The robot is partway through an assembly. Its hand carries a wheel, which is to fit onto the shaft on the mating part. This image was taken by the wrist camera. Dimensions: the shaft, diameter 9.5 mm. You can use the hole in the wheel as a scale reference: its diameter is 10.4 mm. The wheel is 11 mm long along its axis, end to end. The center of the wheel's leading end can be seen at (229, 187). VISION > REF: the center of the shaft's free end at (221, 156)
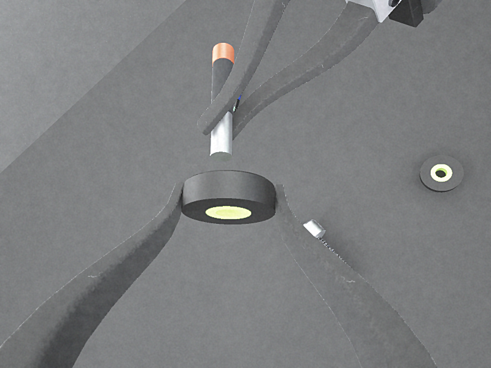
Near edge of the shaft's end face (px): (221, 151)
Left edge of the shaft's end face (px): (210, 156)
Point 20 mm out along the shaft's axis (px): (220, 200)
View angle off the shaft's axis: 63°
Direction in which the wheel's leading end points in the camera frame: [0.02, -0.92, 0.38]
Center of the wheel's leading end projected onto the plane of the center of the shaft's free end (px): (229, 155)
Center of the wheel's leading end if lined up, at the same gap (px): (220, 188)

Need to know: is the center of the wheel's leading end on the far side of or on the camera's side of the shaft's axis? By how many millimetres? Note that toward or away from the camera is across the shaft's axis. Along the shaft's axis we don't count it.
Camera's side, 1 mm

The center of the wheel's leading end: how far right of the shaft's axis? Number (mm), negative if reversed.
+4

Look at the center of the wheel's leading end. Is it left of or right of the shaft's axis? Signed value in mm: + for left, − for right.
-4

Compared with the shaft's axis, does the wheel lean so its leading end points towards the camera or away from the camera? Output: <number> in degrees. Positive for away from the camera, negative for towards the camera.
-1
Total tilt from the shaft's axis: 1°
